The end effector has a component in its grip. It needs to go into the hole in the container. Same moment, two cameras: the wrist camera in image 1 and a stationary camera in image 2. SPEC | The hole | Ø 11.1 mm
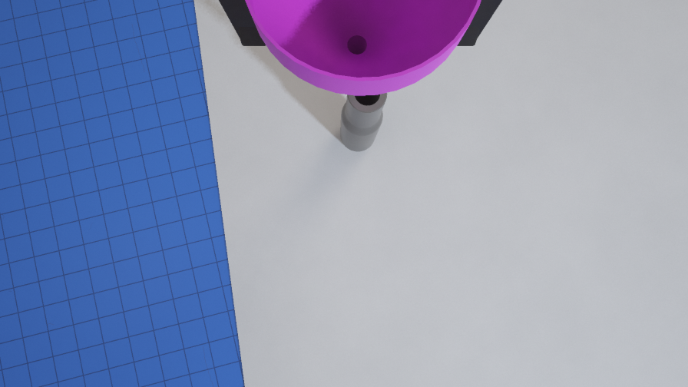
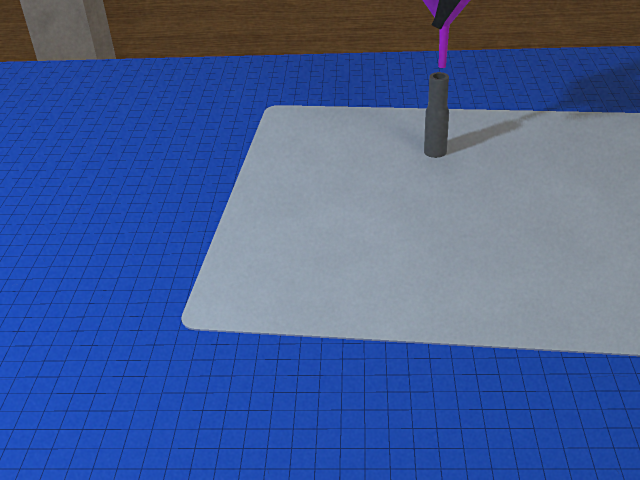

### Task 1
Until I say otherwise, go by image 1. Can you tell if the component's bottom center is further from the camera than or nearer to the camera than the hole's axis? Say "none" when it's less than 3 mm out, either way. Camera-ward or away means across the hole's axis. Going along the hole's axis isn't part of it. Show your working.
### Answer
Image 1: bottom at [354, 84], hole at [367, 93]
Image 2: bottom at [442, 66], hole at [439, 76]
Let g be the gap along the axis, d the offset away from image 1's camera, and s the offset to the right in image 1
s ≈ -5.9 mm
In image 1 it looks 2.1 mm out along the axis: 0.32 g + 0.95 d + 0.05 s = 2.1
In image 2 it looks 8.1 mm out along the axis: 0.91 g - 0.13 d - 0.4 s = 8.1
Solving: g = 6.4 mm, d = 0.4 mm
Answer: none

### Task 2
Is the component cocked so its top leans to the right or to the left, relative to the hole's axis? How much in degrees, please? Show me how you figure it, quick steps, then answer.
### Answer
Bottom at [354, 84]
50 mm back along its center line: [358, 26]
If it were straight, that would be at [362, 26]
The difference has a component of 3.6 px to the left
At about 3.4 px/mm, that's 3.6 / 3.4 = 1.1 mm
Its top leans asin(1.1 / 50) = 1° that way, so its bottom points to the right
Answer: left, 1 deg

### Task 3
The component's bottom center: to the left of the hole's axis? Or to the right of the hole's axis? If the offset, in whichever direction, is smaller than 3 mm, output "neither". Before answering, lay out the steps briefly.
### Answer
Bottom at [354, 84], hole at [367, 93]
Gap along the axis ≈ 6.4 mm
Pushed straight in, it lands at [353, 89]
Its miss has a component of 14.0 px to the left
Scale that way ≈ 2.36 px/mm
Offset = 14.0 / 2.36 = 5.9 mm
Answer: left
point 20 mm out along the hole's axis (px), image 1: [371, 75]
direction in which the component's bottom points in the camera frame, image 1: [0.00, 0.09, 1.00]
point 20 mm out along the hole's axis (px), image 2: [440, 54]
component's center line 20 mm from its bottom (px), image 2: [443, 44]
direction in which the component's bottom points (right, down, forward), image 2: [0.03, 0.80, 0.60]
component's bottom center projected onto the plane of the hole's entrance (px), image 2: [441, 73]
